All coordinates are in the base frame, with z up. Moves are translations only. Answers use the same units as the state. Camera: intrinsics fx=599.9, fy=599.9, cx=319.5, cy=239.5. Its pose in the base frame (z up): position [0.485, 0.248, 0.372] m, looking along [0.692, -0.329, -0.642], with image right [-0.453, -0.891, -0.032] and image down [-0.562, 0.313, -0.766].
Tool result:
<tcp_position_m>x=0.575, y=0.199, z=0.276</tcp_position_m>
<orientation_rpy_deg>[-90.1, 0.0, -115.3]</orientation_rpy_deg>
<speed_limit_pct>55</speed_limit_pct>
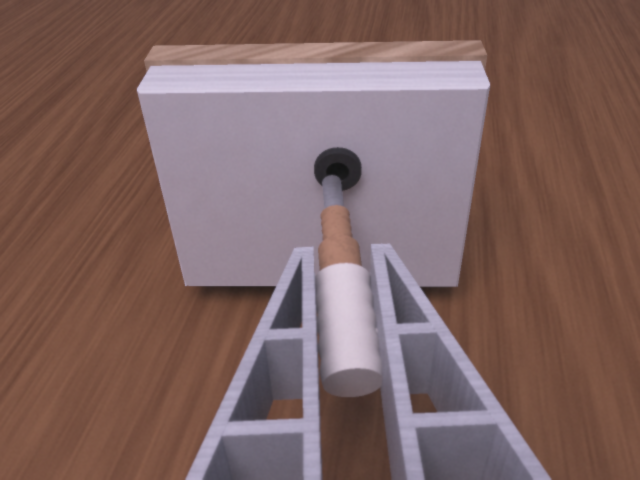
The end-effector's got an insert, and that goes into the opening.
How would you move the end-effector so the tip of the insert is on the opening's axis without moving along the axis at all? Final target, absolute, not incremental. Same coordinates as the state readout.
x=0.574, y=0.198, z=0.279
